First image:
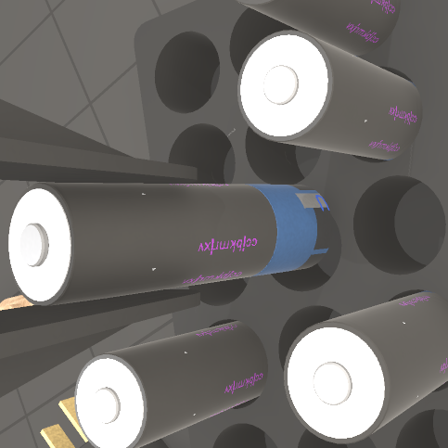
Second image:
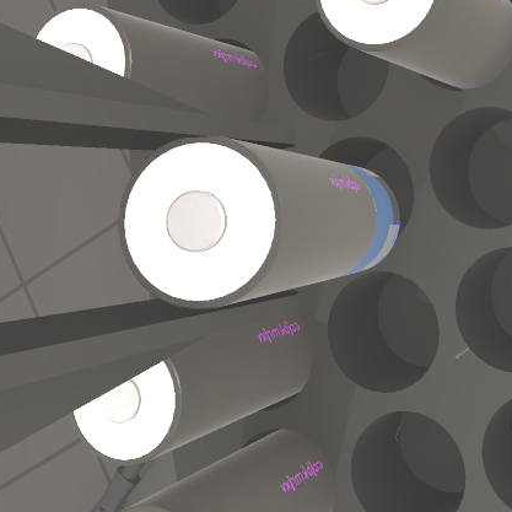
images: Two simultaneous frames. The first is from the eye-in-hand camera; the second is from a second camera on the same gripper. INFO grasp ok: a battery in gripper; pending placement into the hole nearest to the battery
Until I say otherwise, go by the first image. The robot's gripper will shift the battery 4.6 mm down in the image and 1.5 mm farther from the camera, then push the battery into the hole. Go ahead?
Not yet. Swing the battery's back end 9° closer to the camera, pivoting on its tip. Then make that move, and slide it straight in.
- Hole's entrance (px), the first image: (300,245)
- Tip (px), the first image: (299,226)
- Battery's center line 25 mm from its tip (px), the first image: (228,231)
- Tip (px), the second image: (347,219)
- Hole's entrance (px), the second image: (358,195)
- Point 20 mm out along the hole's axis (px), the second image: (313,195)
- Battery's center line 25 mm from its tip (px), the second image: (310,219)
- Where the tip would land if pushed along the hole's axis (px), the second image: (352,219)
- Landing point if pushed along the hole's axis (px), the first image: (304,226)
